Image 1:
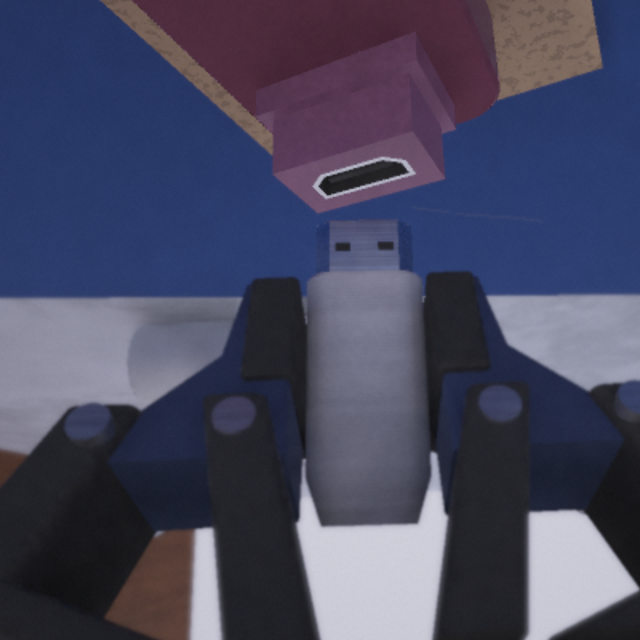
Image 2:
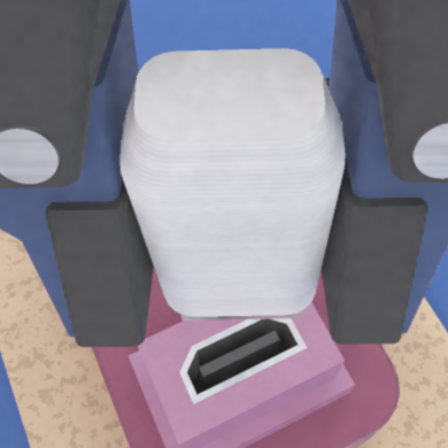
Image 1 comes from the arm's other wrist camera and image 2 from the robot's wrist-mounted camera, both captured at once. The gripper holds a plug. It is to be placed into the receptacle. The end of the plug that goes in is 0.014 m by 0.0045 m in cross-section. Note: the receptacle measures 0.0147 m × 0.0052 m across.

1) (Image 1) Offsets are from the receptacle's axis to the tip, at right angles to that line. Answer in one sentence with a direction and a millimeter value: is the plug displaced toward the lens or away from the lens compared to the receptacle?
It is displaced 3 mm toward the lens.
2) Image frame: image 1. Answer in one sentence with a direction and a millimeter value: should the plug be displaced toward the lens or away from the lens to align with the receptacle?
It should be displaced 3 mm away from the lens.
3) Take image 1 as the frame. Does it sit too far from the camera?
No.
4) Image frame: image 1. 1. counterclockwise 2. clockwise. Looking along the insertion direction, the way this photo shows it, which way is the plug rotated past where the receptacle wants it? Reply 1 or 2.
2
